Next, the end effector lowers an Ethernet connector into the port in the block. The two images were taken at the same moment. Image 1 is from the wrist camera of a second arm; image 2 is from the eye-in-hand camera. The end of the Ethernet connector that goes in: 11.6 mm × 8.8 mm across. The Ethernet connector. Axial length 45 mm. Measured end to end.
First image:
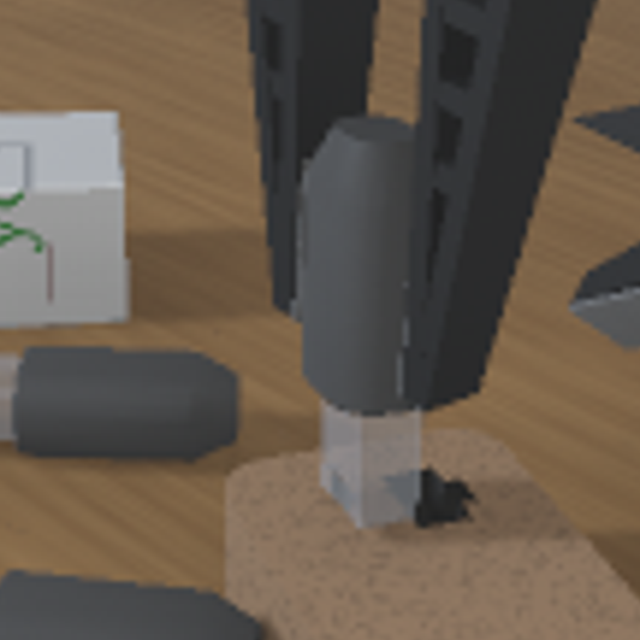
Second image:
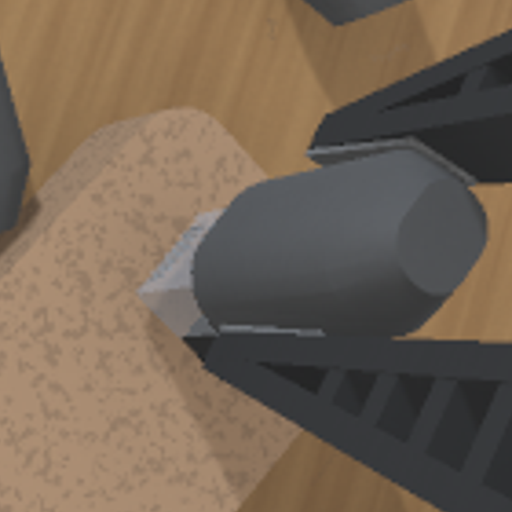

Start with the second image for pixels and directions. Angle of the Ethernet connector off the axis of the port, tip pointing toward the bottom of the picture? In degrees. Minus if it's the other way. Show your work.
Tip at [187, 275]
30 mm back along its center line: [344, 251]
If it were straight, that would be at [328, 269]
The difference has a component of 17.7 px toward the top of the picture
At about 11.08 px/mm, that's 17.7 / 11.08 = 1.6 mm
Its back end leans asin(1.6 / 30) = 3° that way, so its tip points toward the bottom of the picture
=> +3
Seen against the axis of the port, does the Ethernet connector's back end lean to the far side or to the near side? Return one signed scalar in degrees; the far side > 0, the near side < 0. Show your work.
Tip at [187, 275]
30 mm back along its center line: [344, 251]
If it were straight, that would be at [328, 269]
The difference has a component of 16.7 px to the far side
At about 9.62 px/mm, that's 16.7 / 9.62 = 1.7 mm
Its back end leans asin(1.7 / 30) = 3° that way, so its tip points to the near side
=> +3
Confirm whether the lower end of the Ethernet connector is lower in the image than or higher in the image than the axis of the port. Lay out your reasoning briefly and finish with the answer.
Tip at [187, 275], port at [236, 321]
Gap along the axis ≈ 1.5 mm
Pushed straight in, it lands at [182, 275]
Its miss has a component of 46.5 px toward the top of the picture
Scale that way ≈ 9.39 px/mm
Offset = 46.5 / 9.39 = 5.0 mm
=> higher
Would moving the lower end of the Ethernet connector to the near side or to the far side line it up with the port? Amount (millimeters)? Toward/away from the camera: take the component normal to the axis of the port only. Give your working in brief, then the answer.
The second image: tip at [187, 275], port at [236, 321]
The first image: tip at [366, 502], port at [426, 497]
Let g be the gap along the axis, d the offset away from the second image's camera, and s the offset downward in the second image
s ≈ -5.0 mm
In the second image it looks -5.2 mm out along the axis: 0.45 g + 0.89 d + 0.03 s = -5.2
In the first image it looks -1.1 mm out along the axis: 0.84 g + 0.51 d - 0.18 s = -1.1
Solving: g = 1.5 mm, d = -6.5 mm
=> 6.5 mm to the far side
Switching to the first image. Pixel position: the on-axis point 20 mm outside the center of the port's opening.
[437, 348]
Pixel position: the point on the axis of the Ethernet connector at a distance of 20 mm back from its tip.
[370, 344]
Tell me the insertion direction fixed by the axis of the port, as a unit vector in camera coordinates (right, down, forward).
[-0.09, 0.82, 0.56]
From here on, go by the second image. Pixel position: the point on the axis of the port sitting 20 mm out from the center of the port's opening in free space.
[328, 322]
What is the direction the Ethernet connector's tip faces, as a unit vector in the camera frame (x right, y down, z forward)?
[-0.55, 0.08, 0.83]
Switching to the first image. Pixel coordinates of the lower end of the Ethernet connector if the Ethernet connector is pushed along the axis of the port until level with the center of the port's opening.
[366, 513]
